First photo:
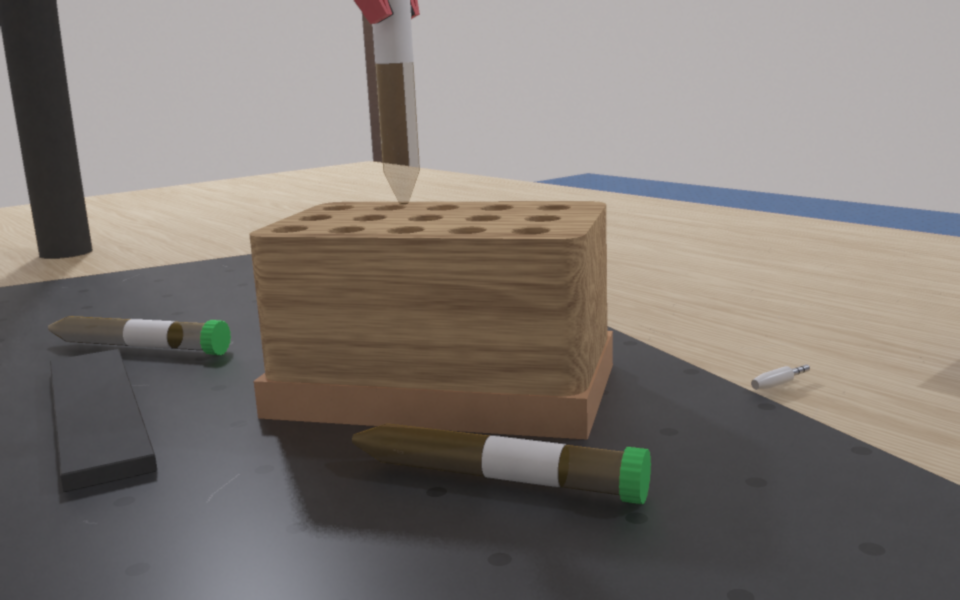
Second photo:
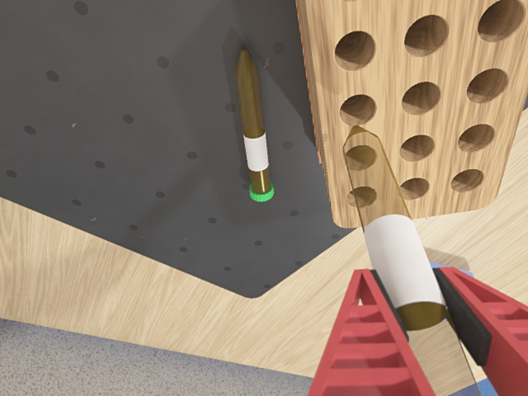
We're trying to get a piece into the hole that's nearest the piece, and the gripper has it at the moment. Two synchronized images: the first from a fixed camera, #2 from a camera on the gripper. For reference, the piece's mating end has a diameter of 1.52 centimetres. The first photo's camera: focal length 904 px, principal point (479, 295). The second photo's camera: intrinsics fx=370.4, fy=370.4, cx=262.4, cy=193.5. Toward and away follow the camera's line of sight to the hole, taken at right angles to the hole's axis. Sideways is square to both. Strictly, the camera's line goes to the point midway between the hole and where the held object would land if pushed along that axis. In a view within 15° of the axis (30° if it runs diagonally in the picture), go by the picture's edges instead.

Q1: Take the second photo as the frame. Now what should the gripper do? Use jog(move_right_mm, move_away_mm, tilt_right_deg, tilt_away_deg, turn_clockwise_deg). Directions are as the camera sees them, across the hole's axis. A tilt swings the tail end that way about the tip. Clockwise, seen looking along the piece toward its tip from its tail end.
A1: jog(3.2, -0.2, 1, 0, 0)
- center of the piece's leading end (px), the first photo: (403, 203)
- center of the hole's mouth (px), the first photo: (405, 229)
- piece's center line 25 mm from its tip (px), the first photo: (399, 143)
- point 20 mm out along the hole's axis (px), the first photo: (402, 182)
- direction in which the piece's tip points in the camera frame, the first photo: [0.04, 0.96, 0.27]
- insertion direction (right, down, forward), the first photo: [0.05, 0.96, 0.26]
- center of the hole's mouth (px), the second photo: (357, 111)
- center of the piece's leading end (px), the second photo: (355, 128)
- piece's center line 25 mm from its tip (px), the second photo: (367, 166)
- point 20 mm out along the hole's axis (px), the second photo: (367, 136)
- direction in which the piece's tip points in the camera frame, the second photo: [0.00, -0.68, 0.73]
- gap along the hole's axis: 11.7 mm
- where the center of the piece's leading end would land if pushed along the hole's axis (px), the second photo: (350, 114)
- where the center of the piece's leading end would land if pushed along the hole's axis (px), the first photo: (405, 231)
